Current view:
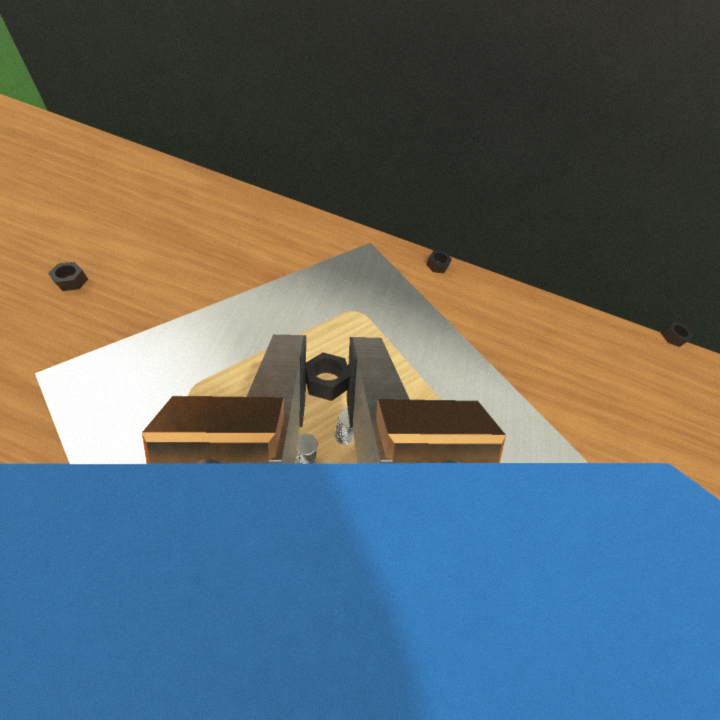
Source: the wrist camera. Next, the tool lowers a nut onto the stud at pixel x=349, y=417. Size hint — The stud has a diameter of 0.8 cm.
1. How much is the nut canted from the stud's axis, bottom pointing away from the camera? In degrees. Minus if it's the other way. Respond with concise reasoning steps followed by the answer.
If it were straight, the nut would be seen about 30° from end-on
It's seen about 41° from end-on
Its top leans 41 - 30 = 11° further from the camera, so its bottom points nearer to the camera
So: -11
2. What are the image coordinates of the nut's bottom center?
(326, 383)
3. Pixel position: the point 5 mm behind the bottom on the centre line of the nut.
(327, 373)
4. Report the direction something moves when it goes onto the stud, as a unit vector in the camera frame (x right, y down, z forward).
[-0.15, 0.54, 0.83]
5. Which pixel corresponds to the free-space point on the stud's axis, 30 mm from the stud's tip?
(361, 375)
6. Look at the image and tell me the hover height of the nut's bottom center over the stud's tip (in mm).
21.9
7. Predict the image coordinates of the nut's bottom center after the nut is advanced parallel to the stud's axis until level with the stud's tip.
(322, 413)
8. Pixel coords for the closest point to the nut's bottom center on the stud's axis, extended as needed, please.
(358, 388)
